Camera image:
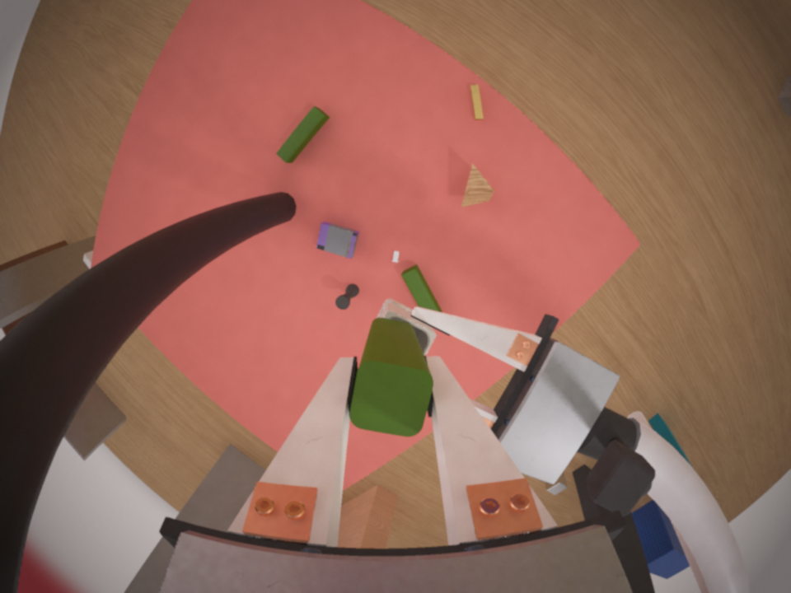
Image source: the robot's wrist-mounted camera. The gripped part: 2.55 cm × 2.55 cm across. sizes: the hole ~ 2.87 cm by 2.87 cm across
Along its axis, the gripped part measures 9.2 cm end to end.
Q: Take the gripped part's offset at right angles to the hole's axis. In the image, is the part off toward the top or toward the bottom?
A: Top

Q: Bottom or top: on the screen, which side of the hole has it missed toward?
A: top

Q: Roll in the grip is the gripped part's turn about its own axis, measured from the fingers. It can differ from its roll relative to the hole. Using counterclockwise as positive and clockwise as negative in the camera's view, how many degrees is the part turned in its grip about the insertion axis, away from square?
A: -12°

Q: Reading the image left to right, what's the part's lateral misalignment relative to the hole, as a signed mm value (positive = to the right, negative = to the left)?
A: -6.2 mm

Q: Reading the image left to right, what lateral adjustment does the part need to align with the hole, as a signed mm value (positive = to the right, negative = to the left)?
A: +6.2 mm

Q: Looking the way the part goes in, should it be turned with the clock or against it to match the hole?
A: With it

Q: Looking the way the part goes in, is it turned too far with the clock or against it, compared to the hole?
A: Against it

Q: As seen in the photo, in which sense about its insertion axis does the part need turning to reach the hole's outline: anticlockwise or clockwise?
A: clockwise
